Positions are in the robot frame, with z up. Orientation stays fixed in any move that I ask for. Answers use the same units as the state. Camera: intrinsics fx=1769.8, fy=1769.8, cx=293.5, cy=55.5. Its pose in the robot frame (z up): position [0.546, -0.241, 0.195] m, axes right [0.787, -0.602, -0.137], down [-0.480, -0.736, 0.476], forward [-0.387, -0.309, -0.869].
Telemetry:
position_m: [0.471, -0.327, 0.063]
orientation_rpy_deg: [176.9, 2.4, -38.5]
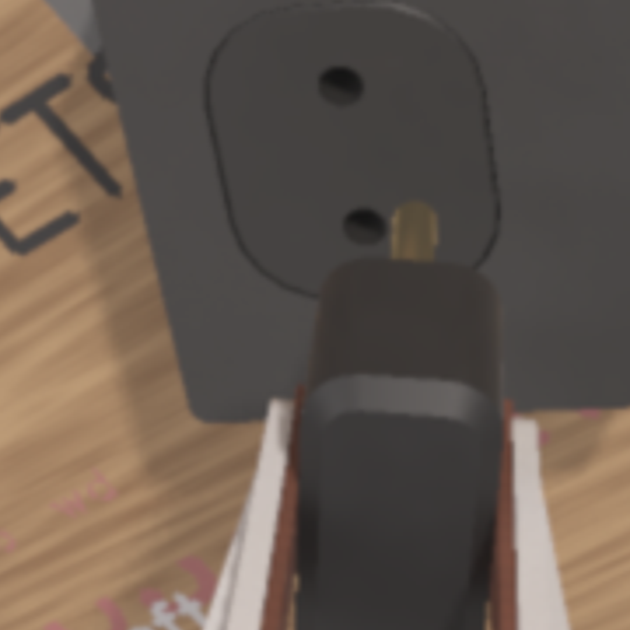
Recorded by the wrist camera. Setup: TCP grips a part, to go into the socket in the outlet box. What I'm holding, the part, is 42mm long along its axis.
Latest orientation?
[176.9, 2.4, -38.5]
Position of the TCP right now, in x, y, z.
[0.471, -0.327, 0.063]
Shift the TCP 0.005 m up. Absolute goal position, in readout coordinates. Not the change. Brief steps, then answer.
Now at [0.471, -0.327, 0.063]
Move by [0.000, 0.000, 0.005]
x: 0.471 + 0.000 = 0.471
y: -0.327 + 0.000 = -0.327
z: 0.063 + 0.005 = 0.068
Answer: [0.471, -0.327, 0.068]
